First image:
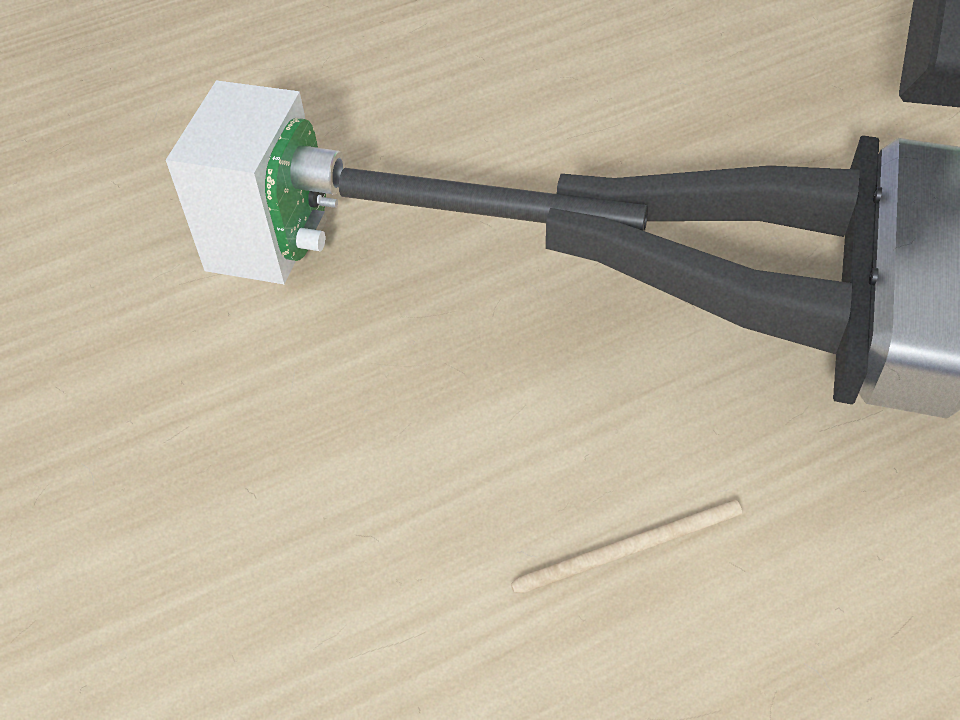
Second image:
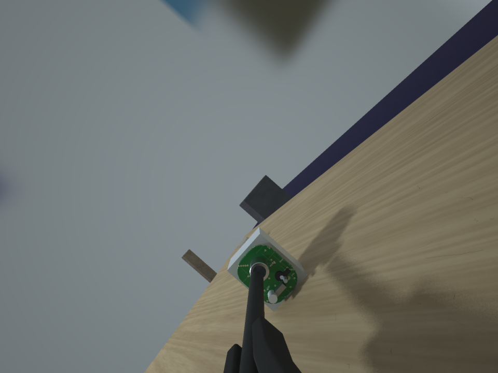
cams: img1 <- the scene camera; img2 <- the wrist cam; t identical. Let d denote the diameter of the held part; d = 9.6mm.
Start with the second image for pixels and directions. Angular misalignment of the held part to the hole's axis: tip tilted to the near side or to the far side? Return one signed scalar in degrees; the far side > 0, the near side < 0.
1
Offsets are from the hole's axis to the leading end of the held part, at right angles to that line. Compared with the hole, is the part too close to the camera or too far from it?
Too far
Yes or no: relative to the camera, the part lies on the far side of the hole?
Yes
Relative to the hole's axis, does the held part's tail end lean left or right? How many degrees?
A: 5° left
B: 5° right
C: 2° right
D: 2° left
D
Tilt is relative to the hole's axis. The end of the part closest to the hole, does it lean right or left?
It leans right.
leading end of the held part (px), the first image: [344, 182]
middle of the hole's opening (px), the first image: [337, 172]
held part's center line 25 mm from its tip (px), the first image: [416, 191]
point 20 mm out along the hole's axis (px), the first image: [395, 181]
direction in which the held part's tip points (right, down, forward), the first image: [-0.96, -0.15, 0.22]
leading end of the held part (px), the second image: [256, 277]
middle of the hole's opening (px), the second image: [259, 272]
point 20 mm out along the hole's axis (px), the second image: [260, 283]
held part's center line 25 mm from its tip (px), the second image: [256, 293]
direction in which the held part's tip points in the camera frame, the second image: [0.05, -0.01, 1.00]
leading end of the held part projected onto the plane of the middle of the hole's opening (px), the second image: [256, 276]
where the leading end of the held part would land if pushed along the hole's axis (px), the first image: [334, 180]
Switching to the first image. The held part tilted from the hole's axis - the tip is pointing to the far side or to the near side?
far side
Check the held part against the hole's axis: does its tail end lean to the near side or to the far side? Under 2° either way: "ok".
ok
